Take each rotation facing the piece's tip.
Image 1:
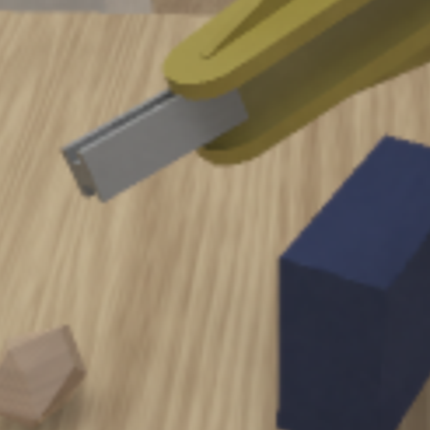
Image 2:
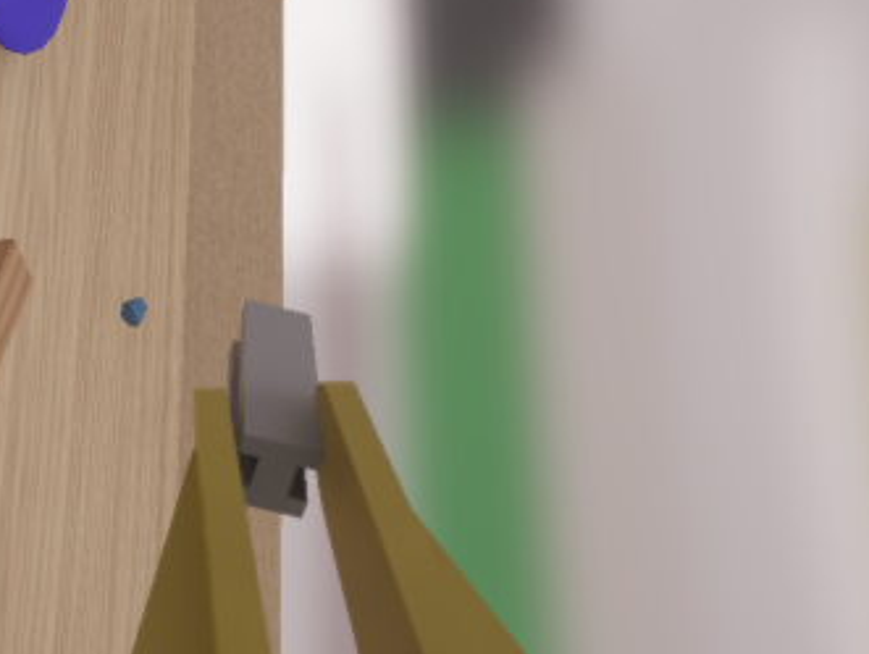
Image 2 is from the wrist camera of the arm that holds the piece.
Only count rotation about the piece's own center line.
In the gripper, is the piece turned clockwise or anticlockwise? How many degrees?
Anticlockwise, 15°
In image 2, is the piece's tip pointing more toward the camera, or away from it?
Away
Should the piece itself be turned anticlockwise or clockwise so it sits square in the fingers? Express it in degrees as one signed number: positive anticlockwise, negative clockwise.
-15
